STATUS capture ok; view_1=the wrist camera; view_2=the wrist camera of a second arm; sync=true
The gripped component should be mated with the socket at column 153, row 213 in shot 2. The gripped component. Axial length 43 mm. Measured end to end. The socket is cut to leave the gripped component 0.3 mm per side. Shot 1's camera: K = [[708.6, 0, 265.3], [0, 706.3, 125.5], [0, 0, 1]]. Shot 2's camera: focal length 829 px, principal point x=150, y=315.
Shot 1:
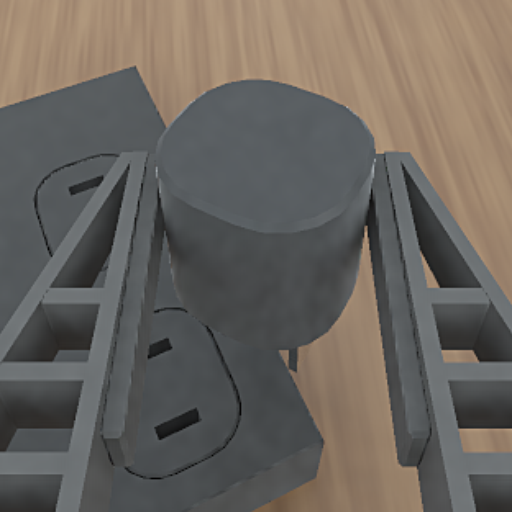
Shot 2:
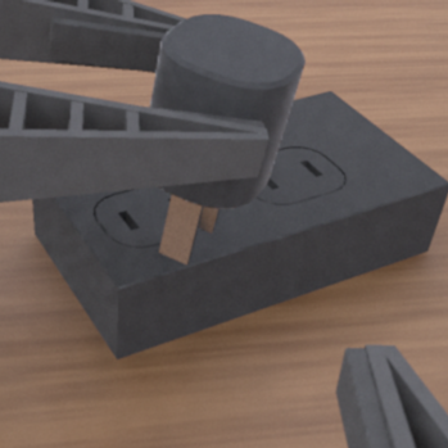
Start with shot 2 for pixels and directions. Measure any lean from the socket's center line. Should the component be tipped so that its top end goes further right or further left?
left
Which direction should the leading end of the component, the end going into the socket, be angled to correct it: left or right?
right
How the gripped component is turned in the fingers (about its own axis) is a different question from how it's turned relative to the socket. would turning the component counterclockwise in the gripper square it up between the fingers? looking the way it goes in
yes
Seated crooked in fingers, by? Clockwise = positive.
+29°
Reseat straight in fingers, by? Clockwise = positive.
-29°
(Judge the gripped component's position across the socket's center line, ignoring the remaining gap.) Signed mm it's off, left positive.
-7.6 mm
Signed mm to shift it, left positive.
7.6 mm
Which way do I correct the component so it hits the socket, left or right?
left
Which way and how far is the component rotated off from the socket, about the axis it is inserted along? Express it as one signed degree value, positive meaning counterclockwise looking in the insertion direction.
+36°
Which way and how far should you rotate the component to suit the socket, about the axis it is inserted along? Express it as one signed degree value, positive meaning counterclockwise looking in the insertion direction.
-36°
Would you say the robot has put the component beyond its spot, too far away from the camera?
No
